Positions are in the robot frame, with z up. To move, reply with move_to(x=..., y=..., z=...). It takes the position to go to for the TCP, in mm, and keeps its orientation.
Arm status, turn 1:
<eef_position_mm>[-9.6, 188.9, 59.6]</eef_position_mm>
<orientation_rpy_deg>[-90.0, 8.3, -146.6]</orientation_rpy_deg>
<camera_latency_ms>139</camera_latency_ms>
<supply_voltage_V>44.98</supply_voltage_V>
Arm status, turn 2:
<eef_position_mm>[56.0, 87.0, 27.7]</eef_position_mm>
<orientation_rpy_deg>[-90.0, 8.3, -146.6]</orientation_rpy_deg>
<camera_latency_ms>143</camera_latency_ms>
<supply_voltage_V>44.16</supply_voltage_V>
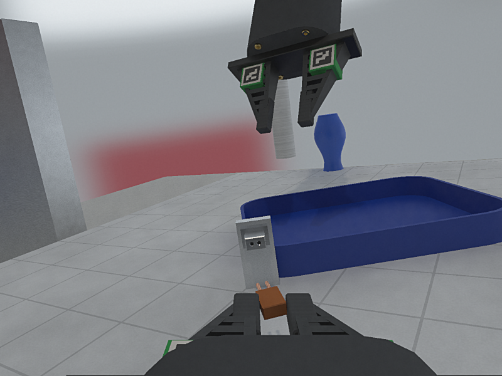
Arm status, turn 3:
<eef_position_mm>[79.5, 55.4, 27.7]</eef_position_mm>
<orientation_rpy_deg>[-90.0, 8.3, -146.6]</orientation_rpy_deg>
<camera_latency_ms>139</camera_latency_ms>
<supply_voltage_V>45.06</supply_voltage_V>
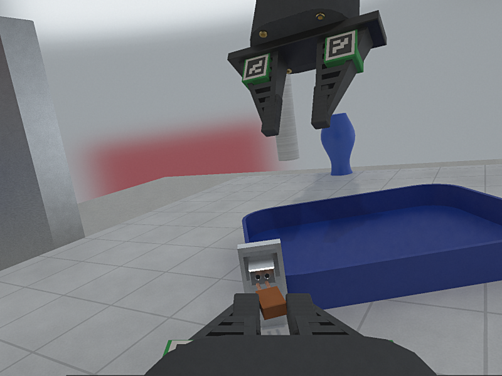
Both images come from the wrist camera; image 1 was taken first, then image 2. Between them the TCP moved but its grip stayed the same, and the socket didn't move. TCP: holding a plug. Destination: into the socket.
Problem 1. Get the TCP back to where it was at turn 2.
move_to(x=56.0, y=87.0, z=27.7)
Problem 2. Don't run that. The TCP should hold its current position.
move_to(x=79.5, y=55.4, z=27.7)
